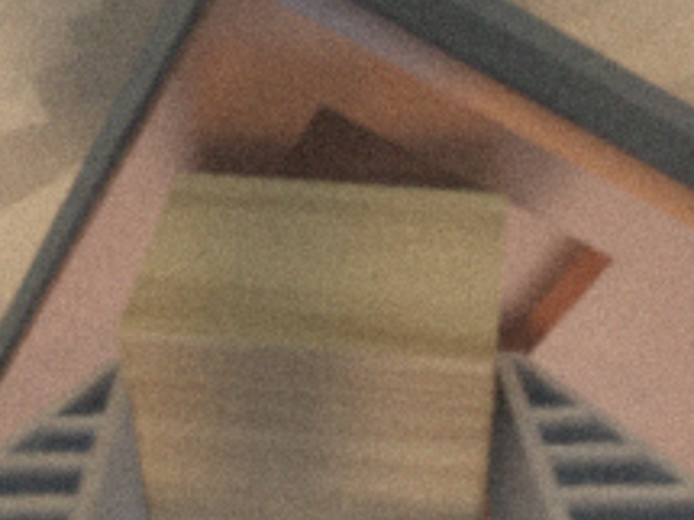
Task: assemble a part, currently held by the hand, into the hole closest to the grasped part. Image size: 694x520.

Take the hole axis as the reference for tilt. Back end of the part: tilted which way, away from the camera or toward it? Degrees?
Away from the camera, 3°
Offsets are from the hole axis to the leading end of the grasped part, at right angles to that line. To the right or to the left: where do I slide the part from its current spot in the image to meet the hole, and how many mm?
To the right, 5 mm
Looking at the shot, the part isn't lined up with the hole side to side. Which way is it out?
Left
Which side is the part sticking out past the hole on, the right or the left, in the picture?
left
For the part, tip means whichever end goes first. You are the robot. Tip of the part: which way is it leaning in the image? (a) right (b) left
a
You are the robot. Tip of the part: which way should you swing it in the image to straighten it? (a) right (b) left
b
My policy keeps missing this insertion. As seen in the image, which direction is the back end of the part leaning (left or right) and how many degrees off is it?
Left, 4 degrees
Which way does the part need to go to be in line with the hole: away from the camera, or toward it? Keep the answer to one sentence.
It needs to go away from the camera.
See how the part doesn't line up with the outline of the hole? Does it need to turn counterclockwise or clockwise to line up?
clockwise
